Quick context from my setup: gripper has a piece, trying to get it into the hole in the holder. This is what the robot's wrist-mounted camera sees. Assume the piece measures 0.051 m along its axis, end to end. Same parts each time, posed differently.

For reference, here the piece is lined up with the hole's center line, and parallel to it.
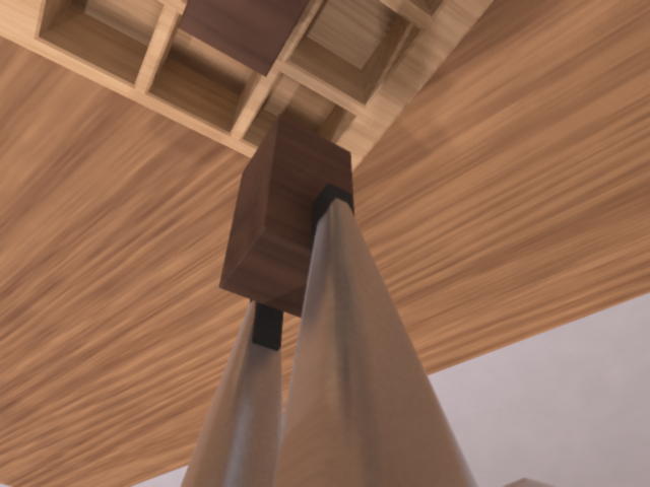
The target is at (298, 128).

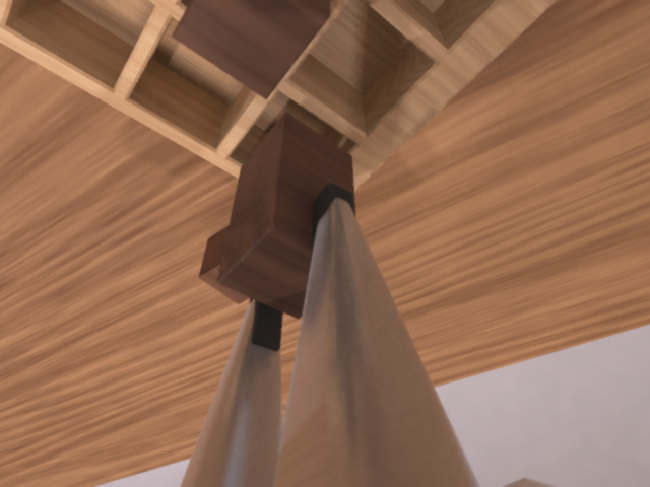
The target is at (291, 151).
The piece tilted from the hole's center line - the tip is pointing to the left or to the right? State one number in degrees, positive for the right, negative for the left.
0
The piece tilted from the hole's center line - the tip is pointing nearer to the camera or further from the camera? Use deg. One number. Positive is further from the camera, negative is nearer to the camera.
0
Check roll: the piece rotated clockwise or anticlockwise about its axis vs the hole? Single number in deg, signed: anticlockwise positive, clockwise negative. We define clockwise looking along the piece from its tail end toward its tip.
0
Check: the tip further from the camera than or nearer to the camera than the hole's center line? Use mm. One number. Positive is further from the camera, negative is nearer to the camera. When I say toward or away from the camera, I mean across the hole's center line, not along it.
+1
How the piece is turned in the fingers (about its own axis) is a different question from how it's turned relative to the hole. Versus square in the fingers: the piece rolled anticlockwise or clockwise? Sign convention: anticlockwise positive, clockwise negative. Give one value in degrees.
-6

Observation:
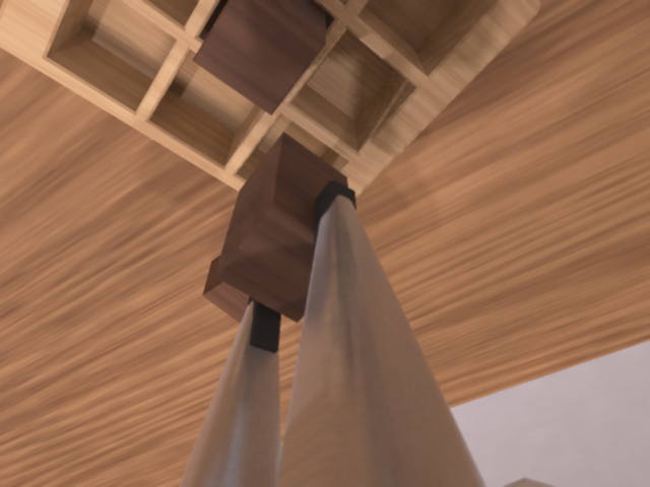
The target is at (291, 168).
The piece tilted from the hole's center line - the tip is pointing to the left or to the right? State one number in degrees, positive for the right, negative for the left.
0
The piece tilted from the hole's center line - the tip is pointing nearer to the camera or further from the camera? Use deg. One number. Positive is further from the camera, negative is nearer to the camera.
+7
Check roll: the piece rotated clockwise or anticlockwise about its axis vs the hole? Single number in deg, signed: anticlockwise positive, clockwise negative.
0
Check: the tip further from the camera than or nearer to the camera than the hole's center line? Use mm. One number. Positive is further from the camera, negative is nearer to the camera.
-4
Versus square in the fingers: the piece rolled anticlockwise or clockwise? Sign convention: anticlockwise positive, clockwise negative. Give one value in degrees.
-5

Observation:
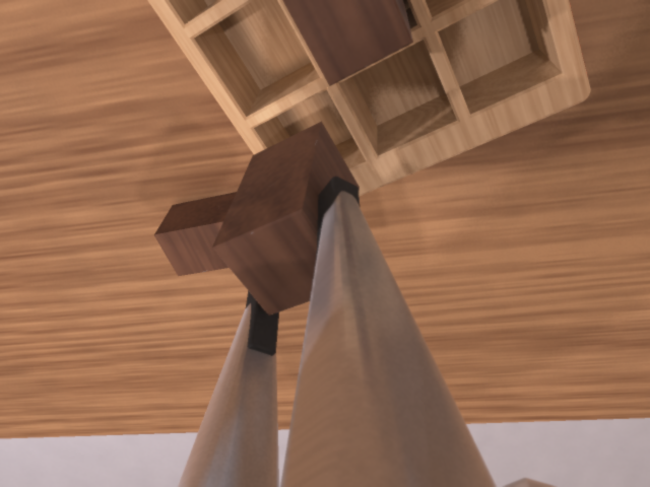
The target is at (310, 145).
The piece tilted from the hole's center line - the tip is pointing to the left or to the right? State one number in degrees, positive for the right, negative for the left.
0
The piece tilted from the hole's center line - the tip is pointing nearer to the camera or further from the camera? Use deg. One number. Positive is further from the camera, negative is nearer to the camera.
0
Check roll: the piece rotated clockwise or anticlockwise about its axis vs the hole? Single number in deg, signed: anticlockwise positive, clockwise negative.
0
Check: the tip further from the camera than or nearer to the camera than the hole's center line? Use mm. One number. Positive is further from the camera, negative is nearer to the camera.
0
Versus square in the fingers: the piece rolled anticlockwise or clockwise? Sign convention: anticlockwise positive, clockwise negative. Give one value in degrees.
-28

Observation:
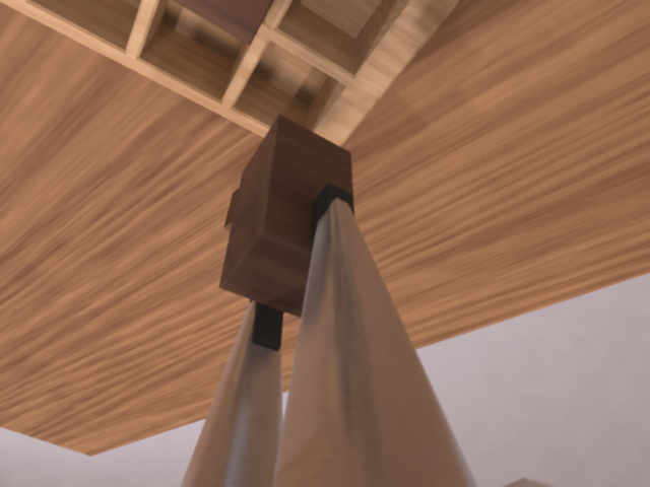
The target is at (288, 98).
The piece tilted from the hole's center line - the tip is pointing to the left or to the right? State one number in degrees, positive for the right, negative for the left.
-2
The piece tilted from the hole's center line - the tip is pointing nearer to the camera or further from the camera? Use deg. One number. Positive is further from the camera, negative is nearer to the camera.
+4
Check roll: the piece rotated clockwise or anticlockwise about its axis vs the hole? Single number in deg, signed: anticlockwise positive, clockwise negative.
0
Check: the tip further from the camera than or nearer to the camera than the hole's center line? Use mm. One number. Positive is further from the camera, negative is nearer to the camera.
+5
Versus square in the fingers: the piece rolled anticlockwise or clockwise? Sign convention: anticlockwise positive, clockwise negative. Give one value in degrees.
0

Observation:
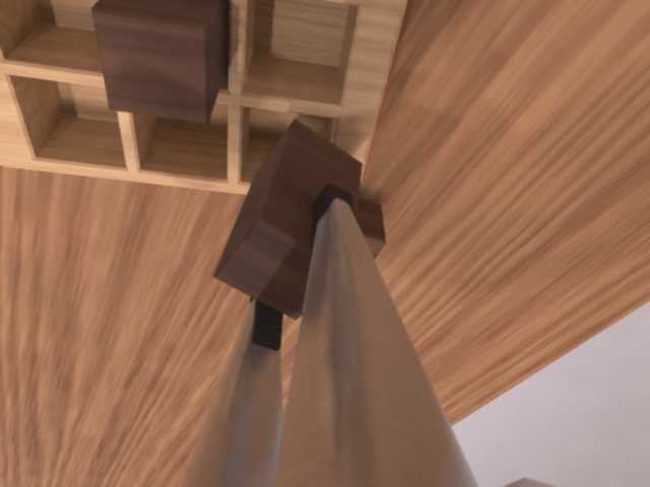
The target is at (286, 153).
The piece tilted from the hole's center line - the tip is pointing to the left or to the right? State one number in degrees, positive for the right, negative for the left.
+7
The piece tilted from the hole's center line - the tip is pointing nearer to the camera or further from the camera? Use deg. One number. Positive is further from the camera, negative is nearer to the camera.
+4
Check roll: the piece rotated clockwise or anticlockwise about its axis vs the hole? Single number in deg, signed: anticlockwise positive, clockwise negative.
-25
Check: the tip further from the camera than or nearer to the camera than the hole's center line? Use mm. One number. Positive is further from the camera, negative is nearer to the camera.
+1
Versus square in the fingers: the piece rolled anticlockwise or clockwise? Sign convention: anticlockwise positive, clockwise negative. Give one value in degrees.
-2

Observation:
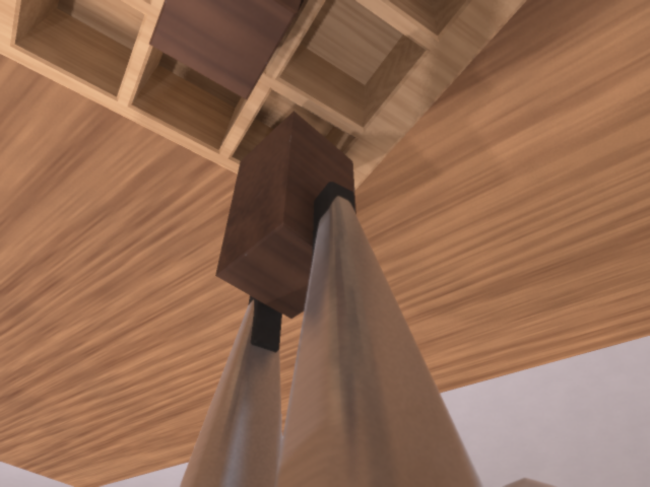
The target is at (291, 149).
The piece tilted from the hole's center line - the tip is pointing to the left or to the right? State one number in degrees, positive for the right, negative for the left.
-4
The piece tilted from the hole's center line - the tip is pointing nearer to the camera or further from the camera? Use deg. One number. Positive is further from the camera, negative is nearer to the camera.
+2
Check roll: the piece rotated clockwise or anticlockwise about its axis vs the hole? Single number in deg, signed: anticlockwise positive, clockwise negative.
-13
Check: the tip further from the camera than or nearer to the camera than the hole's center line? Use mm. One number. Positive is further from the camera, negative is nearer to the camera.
+1
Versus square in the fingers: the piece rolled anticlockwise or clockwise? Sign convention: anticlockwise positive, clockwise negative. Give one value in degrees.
-13

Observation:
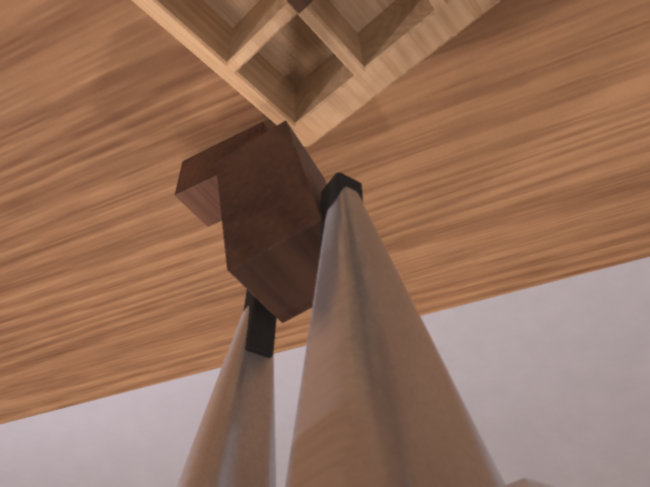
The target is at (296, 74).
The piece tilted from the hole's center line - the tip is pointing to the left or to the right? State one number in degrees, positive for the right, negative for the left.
-10
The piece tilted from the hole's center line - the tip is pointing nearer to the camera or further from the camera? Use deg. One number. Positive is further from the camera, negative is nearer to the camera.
+8
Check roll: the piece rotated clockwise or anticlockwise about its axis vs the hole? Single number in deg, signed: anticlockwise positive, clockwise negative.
-15
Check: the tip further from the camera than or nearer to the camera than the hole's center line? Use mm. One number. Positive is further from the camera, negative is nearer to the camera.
+13
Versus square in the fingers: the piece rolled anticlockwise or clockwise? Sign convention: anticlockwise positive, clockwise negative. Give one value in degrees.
-31
